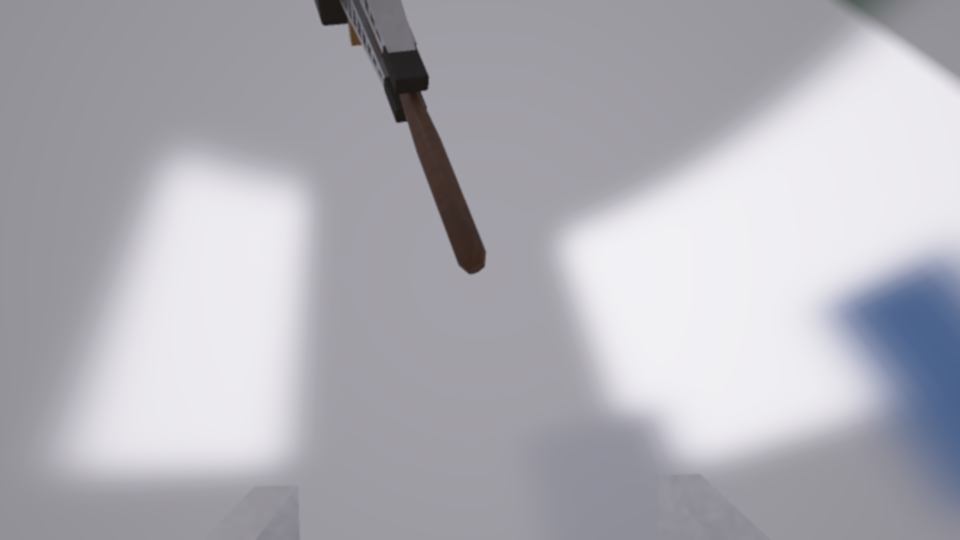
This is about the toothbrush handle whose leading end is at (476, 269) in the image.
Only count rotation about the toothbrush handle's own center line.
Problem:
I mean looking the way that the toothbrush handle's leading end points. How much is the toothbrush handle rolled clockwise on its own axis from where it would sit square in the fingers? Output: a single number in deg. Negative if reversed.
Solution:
-28
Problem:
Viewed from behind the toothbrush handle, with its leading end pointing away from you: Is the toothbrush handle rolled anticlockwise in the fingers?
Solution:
yes
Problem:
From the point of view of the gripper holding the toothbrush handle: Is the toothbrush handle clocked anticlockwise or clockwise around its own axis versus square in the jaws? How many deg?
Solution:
anticlockwise, 28°
